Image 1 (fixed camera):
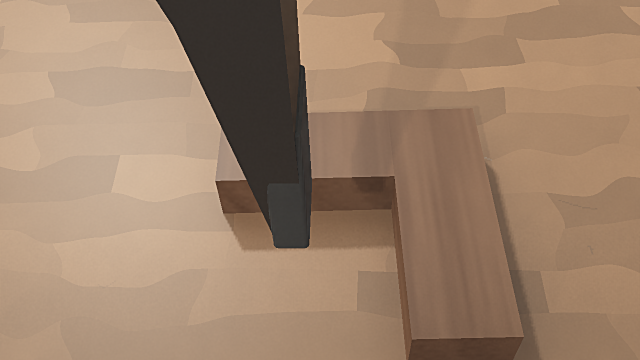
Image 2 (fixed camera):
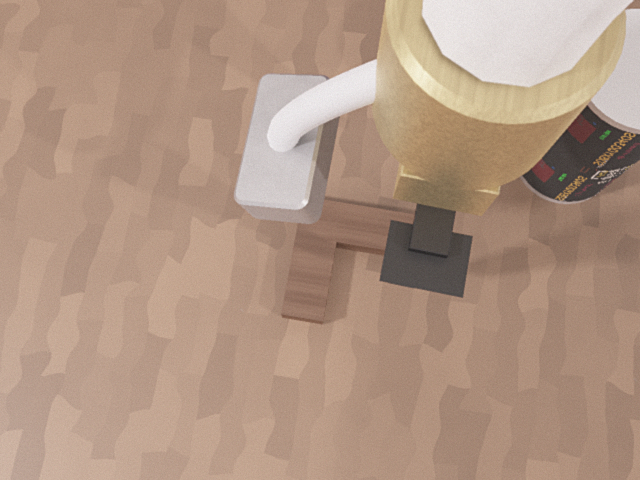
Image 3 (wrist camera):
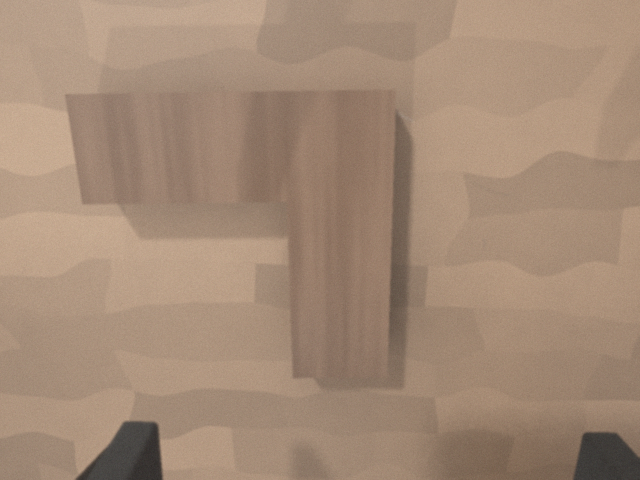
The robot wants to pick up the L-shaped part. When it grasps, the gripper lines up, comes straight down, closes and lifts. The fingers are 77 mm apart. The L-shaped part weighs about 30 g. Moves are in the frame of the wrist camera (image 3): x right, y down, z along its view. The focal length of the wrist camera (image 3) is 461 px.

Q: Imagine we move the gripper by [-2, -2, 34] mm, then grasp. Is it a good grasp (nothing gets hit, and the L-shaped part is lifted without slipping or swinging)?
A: No.

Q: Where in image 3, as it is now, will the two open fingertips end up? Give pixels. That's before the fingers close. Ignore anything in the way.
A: [197, 390] and [493, 397]

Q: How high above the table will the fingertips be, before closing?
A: 21 mm
